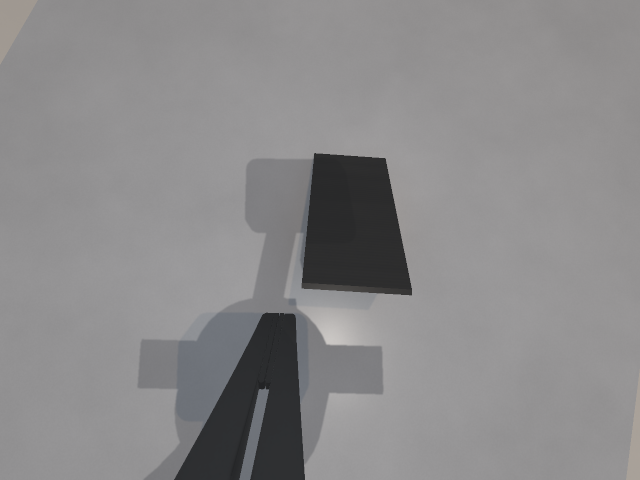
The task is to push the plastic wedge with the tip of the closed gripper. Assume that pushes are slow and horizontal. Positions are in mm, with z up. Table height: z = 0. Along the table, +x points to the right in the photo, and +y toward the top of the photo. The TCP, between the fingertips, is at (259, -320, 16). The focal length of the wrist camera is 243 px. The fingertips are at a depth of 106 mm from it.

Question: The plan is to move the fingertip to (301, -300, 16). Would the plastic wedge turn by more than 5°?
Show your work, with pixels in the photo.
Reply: The push goes from (279, 316) to (373, 268).
In the photo, it goes mostly right.
The center of mass is at (349, 234).
The push's line passes below the center of mass.
Pushing right, below the center of mass, turns it counterclockwise.
Answer: Yes.

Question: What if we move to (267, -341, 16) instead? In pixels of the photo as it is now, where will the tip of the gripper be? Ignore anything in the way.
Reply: (296, 366)

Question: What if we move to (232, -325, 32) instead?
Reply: (198, 337)

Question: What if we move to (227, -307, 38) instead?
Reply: (177, 288)

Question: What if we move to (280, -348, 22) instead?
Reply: (328, 389)
